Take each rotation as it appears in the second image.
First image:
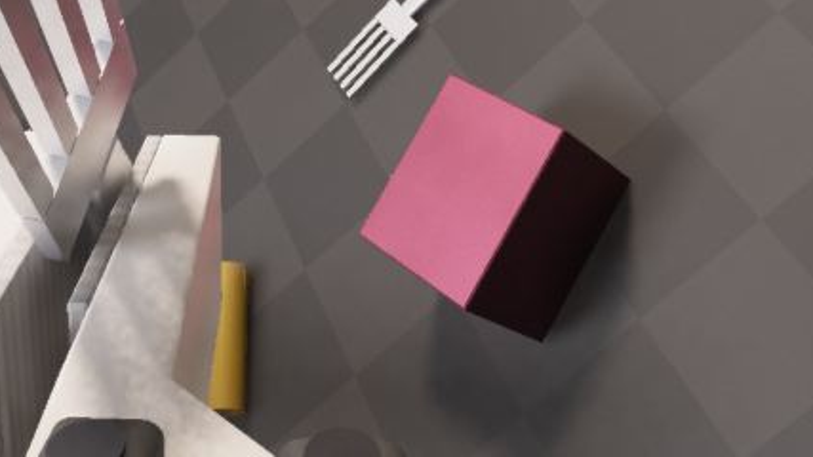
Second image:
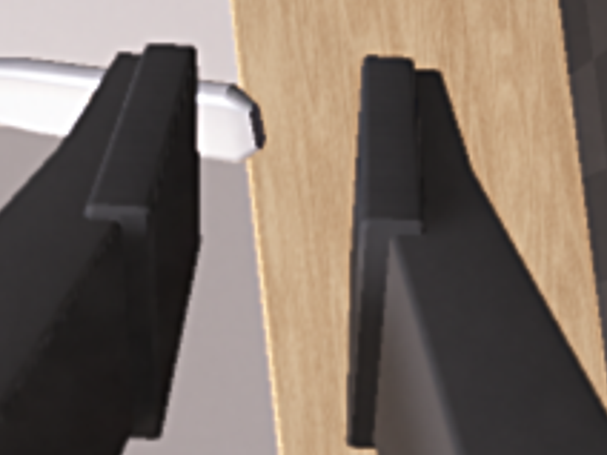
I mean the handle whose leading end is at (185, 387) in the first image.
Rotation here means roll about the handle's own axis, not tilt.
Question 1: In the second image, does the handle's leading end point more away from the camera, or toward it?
Toward
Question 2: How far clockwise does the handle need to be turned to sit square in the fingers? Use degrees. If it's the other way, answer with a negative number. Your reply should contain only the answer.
11
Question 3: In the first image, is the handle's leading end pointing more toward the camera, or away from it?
Away
